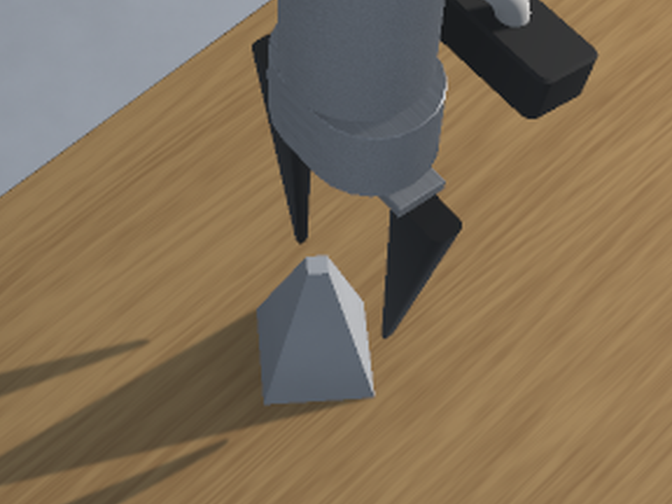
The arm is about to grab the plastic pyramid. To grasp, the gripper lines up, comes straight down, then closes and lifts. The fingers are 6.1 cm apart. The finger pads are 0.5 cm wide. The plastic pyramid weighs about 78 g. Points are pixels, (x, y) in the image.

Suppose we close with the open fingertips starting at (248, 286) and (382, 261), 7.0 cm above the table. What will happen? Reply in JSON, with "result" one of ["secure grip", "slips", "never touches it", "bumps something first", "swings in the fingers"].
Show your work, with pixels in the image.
Way in: clear.
The fingers overlap it by 0.9 cm from their tips.
Width at the pads: 1.4 cm
Once gripped, the pads press on it about 15° from head-on.
Weight: about 78 g
Center of mass: (315, 327), 0.1 cm horizontally from the middle of where it's gripped
The pads can hold that.
Answer: {"result": "secure grip"}
